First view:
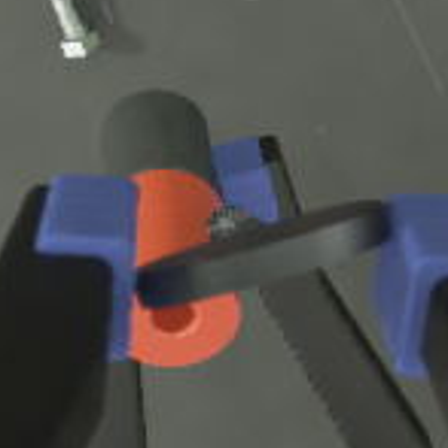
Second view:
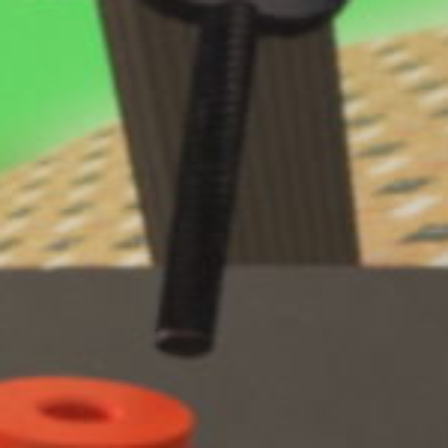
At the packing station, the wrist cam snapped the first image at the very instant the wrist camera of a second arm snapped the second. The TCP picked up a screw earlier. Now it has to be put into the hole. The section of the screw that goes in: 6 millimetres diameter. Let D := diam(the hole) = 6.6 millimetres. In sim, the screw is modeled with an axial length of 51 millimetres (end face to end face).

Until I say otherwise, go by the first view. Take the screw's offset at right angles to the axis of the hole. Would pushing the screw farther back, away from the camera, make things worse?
No
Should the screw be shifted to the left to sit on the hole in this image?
Yes
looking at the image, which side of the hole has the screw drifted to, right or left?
right
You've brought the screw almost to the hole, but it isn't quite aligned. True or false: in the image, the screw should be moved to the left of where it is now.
True
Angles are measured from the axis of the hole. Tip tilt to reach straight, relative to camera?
34.9° toward the camera.
